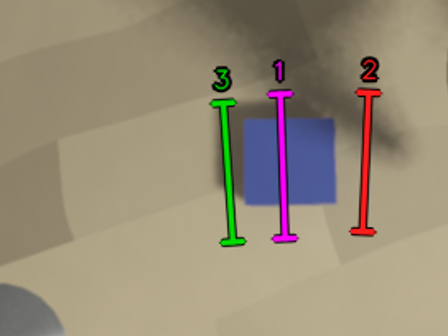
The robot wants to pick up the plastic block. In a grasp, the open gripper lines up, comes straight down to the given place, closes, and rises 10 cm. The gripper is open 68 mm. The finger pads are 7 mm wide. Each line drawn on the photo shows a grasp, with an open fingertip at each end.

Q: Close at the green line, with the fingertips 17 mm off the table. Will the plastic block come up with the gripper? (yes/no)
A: no
